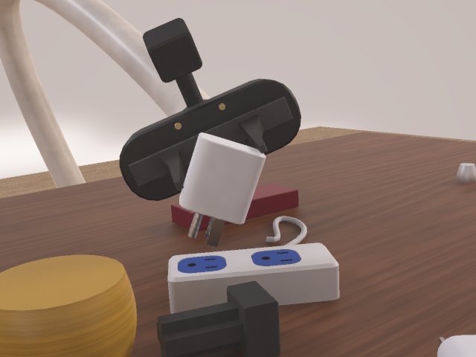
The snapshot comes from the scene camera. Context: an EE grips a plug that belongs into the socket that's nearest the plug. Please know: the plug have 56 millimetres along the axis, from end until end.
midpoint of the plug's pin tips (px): [201, 239]
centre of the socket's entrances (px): [201, 263]
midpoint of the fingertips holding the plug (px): [221, 167]
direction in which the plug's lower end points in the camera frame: [-0.31, 0.94, 0.18]
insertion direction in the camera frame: [0.06, 0.98, 0.21]
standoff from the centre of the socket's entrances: 18 mm
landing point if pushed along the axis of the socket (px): [204, 270]
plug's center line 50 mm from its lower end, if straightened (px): [195, 151]

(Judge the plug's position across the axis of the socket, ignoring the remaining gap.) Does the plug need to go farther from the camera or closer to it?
Farther from the camera, by 10 mm.

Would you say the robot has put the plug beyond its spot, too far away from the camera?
No

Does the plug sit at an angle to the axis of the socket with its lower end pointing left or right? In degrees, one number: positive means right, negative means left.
-21

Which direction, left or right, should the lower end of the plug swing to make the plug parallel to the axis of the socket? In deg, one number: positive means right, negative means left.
21

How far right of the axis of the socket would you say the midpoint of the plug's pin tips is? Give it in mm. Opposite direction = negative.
1

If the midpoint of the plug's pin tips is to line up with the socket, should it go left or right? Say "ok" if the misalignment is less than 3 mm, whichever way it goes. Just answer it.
ok
